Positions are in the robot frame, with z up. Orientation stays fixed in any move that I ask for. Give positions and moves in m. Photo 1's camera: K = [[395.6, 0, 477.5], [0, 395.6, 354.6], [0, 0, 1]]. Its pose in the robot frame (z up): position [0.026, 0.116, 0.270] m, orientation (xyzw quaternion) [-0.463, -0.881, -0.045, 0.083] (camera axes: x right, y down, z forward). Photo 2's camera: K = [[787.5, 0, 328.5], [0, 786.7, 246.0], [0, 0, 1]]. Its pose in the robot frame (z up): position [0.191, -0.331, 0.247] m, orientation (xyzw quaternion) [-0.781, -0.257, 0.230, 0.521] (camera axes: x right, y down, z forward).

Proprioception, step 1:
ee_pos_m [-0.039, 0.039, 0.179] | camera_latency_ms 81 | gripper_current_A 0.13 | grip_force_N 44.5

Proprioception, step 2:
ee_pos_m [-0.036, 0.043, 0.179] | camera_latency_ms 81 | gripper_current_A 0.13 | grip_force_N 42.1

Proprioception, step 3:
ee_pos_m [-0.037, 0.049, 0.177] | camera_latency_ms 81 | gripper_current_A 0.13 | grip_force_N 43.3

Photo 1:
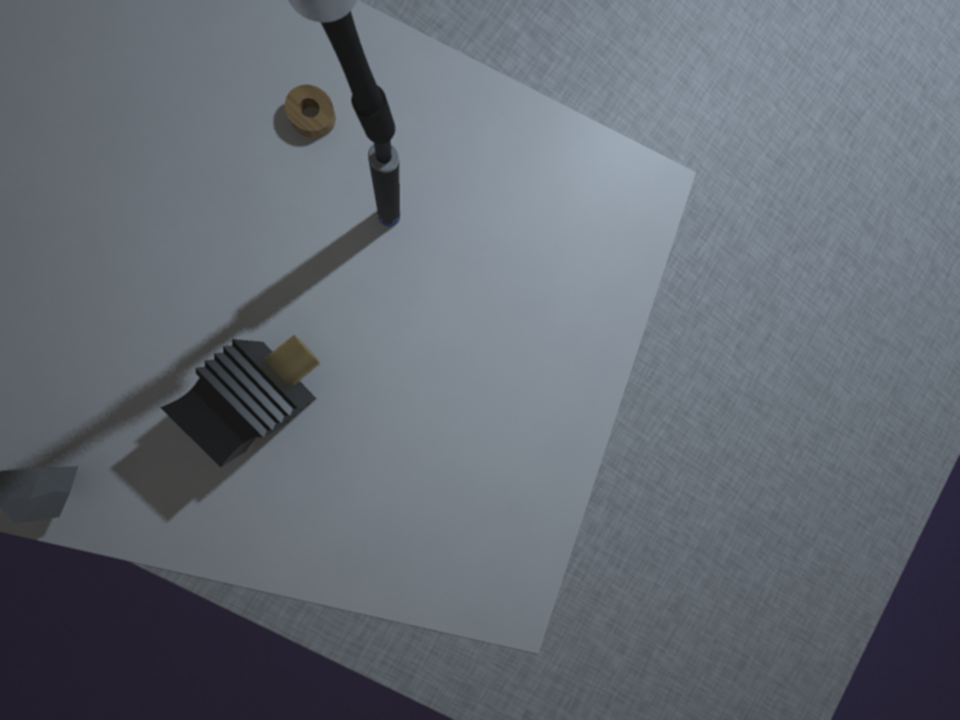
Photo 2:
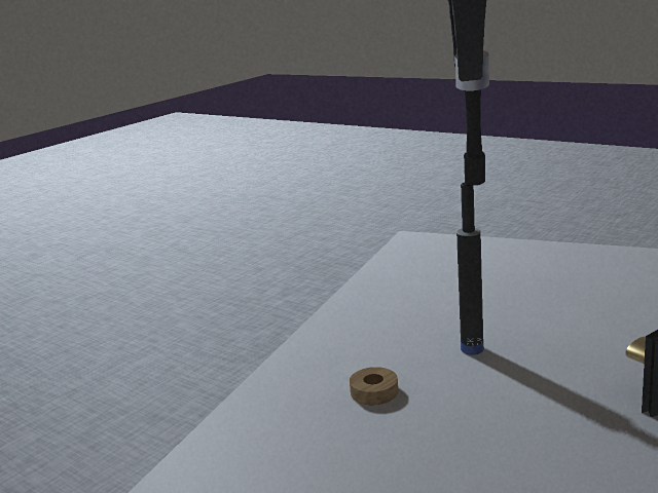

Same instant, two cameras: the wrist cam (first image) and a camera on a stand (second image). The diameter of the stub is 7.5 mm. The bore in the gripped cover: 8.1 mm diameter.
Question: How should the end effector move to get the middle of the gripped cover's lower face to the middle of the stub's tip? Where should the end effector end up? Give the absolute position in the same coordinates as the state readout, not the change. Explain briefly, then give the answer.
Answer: Now at [-0.037, 0.049, 0.177]
Move by [-0.004, -0.003, -0.001]
x: -0.037 - 0.004 = -0.041
y: 0.049 - 0.003 = 0.046
z: 0.177 - 0.001 = 0.176
Final answer: [-0.041, 0.046, 0.176]
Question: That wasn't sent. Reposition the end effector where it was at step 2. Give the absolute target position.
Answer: [-0.036, 0.043, 0.179]
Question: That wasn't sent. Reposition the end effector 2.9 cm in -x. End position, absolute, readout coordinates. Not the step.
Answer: [-0.066, 0.049, 0.177]
